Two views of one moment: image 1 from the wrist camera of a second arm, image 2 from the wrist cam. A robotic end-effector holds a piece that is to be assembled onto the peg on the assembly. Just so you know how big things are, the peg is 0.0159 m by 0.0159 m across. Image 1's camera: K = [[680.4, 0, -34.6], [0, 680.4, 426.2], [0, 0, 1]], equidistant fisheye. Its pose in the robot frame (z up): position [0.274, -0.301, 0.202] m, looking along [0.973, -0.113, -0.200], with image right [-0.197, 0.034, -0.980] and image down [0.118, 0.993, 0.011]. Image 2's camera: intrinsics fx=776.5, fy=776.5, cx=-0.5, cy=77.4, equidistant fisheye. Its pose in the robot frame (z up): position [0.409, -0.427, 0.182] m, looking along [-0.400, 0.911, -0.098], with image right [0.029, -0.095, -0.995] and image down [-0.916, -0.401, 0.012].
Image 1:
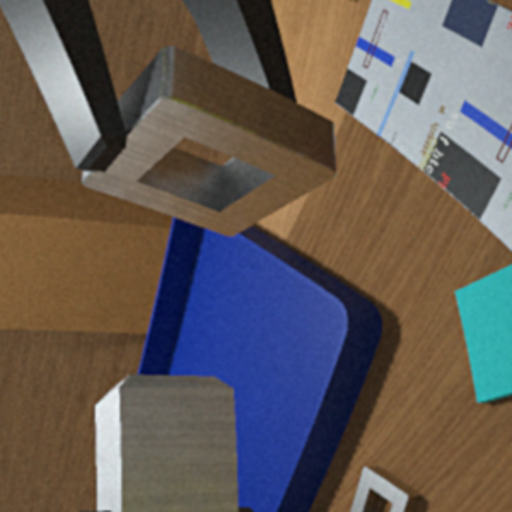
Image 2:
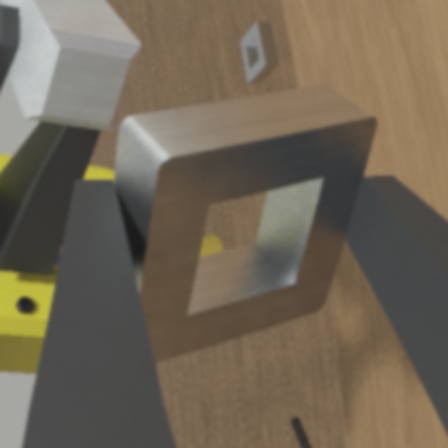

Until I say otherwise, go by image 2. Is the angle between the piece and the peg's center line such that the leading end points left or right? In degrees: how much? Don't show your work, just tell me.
10° left

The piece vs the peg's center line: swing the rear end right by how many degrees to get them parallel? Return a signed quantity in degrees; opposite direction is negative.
-10

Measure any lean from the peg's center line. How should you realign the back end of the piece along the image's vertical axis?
Tilt it up

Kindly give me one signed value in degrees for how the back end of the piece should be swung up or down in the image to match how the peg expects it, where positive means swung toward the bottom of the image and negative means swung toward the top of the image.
-2°

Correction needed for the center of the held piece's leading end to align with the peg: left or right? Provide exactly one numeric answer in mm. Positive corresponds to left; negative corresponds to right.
9.6

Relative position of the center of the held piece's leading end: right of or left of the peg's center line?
Right

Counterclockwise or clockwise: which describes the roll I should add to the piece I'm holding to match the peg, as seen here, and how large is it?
Clockwise, 13°.

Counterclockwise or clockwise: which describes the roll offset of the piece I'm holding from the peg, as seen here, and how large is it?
Counterclockwise, 13°.

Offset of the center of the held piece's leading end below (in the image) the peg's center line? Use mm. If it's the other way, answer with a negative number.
2.2

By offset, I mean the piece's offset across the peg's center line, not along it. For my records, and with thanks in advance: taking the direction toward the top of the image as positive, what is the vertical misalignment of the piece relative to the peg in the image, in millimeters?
-2.2 mm

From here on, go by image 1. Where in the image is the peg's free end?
(160, 383)

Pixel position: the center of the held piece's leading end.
(203, 177)

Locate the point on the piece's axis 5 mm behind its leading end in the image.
(205, 151)

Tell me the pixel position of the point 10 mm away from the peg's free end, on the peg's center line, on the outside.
(156, 315)

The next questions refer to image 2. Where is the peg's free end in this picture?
(86, 87)

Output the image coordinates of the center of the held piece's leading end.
(216, 205)

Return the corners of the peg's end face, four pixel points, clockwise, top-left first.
(60, 46), (130, 59), (110, 125), (41, 114)

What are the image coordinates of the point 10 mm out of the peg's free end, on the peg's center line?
(101, 114)

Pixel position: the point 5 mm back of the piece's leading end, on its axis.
(236, 227)

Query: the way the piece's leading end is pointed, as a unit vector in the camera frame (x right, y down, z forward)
[-0.30, -0.42, 0.86]

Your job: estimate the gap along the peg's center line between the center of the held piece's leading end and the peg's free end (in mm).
33.1

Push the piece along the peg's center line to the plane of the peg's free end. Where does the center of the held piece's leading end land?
(142, 96)

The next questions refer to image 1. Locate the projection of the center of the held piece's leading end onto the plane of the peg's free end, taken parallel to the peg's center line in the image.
(224, 384)

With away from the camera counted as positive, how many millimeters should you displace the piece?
-3.3 mm

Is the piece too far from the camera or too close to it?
Too far from the camera, by 3.3 mm.
